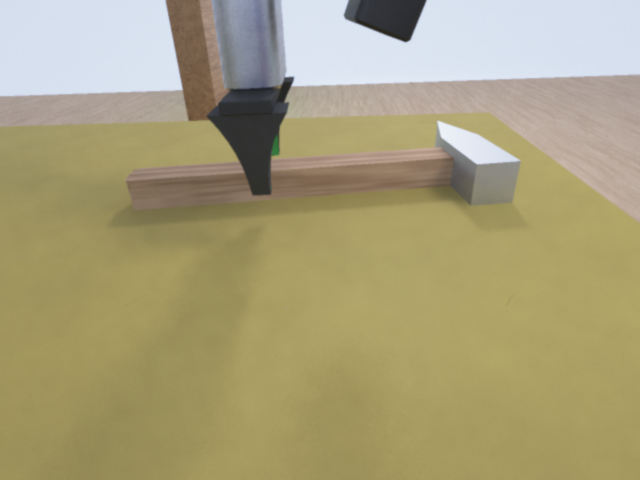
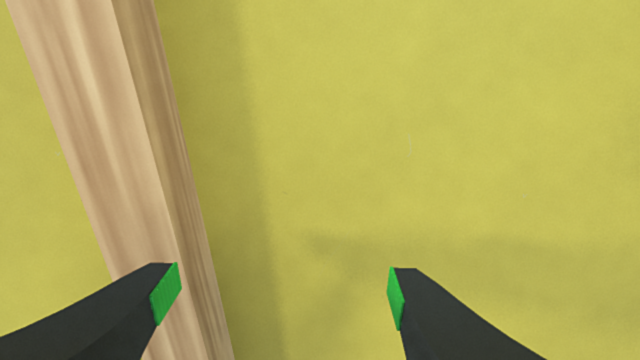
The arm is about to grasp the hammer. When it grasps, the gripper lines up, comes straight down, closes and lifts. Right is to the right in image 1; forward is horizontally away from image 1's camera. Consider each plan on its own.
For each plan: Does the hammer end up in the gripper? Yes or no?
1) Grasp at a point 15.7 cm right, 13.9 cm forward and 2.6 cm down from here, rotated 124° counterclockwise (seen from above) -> No
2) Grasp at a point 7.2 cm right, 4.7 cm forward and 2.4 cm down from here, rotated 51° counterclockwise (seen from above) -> No
